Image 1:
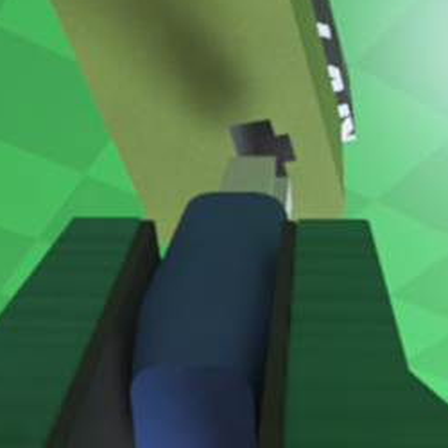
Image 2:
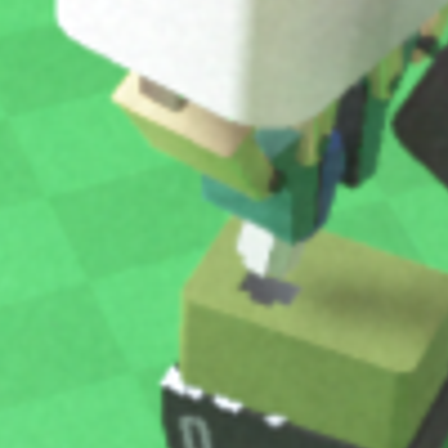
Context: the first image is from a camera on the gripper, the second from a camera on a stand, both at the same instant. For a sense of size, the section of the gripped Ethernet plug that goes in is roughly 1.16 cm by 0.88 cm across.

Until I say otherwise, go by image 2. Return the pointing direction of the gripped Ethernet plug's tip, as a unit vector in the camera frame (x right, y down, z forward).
[-0.32, 0.54, 0.78]

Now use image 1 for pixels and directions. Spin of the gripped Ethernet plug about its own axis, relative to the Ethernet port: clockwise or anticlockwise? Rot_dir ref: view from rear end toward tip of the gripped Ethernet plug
clockwise

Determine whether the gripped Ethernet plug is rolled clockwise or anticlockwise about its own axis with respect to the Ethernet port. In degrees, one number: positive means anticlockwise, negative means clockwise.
-12

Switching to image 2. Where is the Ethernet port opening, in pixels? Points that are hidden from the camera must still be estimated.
[269, 288]

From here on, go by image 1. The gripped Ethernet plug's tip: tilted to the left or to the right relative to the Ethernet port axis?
right

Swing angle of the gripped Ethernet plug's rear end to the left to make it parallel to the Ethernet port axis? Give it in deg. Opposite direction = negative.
-2

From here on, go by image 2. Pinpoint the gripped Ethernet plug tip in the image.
[267, 257]

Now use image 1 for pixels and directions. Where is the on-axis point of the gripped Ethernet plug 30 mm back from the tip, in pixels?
[214, 356]

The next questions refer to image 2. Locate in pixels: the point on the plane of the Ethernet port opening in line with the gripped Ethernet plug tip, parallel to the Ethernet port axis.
[265, 287]

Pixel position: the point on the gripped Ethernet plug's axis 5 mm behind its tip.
[272, 241]

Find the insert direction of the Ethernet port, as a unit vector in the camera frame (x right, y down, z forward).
[-0.17, 0.63, 0.76]

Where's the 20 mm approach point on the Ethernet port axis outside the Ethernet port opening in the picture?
[274, 216]

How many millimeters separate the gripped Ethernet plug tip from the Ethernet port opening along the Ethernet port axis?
8.3 mm

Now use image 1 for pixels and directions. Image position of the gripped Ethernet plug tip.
[254, 191]

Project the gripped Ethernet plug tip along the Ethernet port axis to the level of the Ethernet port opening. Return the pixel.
[260, 157]

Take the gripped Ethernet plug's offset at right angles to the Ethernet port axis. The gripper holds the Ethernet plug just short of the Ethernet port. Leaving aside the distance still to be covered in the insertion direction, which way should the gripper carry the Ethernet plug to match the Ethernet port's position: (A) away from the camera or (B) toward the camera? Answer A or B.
B

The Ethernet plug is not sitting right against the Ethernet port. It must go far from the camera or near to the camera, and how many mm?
Near to the camera, by 0.7 mm.

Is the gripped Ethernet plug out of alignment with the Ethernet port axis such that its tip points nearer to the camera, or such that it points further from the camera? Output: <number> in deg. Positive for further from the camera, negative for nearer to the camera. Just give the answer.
+10

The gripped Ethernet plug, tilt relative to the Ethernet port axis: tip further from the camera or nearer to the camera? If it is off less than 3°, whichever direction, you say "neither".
further

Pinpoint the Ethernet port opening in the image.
[258, 153]
